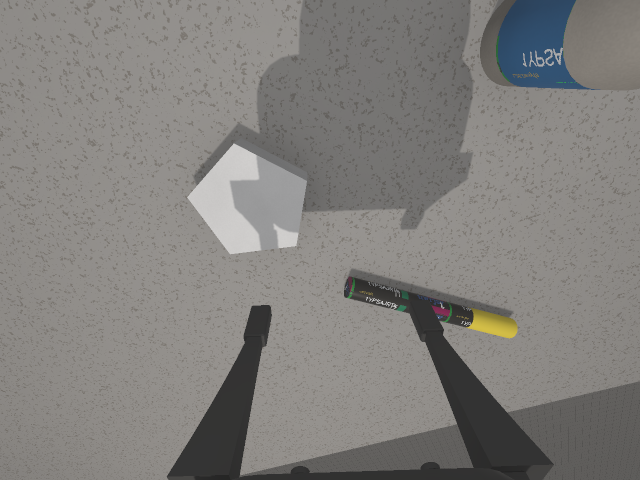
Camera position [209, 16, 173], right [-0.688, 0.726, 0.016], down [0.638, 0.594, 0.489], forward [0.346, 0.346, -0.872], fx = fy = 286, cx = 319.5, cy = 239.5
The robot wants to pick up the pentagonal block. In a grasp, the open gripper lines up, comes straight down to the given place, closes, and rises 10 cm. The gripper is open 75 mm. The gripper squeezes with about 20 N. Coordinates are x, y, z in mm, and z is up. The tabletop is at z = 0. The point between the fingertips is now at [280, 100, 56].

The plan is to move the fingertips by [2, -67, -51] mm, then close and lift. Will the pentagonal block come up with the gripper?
Yes

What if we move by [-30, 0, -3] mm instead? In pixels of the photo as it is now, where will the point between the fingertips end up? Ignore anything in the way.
[381, 271]

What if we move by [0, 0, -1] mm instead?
[340, 307]

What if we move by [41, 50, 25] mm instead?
[354, 422]

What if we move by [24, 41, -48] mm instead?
[350, 309]
